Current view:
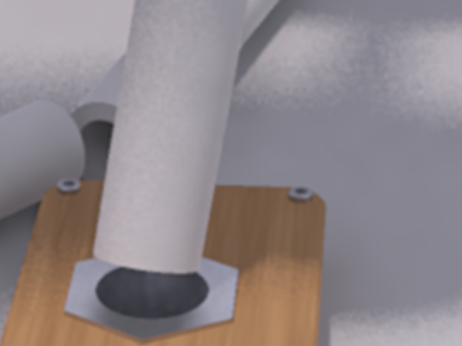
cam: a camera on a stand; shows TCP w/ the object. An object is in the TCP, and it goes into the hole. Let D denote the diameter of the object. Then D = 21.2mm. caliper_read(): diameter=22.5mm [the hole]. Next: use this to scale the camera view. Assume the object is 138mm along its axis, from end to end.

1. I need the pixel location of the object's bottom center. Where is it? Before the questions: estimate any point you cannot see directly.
(146,261)
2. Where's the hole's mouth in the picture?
(152,289)
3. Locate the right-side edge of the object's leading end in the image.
(199,268)
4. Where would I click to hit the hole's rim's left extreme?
(95,289)
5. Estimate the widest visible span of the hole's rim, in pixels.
114 px
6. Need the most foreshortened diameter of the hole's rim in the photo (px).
57 px
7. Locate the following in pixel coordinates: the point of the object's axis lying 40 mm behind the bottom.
(181,54)
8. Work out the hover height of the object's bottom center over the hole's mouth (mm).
6 mm
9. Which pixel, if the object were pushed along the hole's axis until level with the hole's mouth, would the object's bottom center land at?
(145,287)
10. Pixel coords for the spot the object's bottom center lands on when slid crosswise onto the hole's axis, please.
(152,263)
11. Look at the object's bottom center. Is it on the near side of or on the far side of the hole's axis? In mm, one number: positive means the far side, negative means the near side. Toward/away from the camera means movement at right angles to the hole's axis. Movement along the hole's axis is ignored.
+1
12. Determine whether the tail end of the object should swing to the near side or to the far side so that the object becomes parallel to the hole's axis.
near side
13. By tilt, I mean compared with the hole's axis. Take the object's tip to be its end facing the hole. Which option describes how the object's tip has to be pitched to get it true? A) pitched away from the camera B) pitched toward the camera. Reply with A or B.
A
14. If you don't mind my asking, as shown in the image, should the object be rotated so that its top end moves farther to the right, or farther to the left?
Its top end should move 8.1° farther to the left.
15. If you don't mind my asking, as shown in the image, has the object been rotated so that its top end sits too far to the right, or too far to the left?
Its top end sits 8.1° too far to the right.
